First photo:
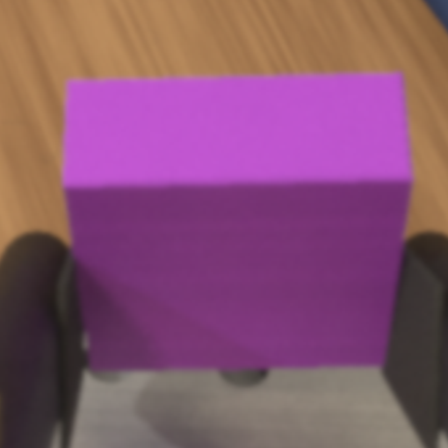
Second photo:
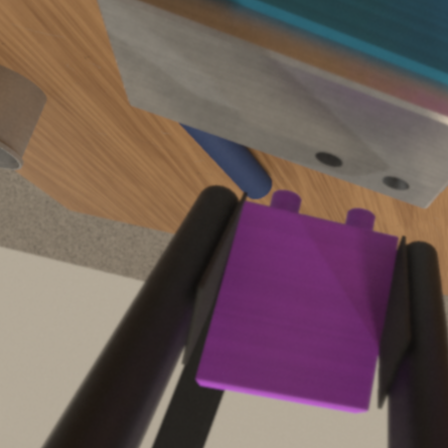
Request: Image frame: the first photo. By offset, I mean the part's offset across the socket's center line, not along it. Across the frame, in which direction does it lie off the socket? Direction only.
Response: right
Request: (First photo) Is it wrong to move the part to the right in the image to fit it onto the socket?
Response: Yes
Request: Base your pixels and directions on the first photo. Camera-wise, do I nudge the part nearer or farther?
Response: farther
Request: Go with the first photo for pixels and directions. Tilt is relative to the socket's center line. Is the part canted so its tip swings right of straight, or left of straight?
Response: Right
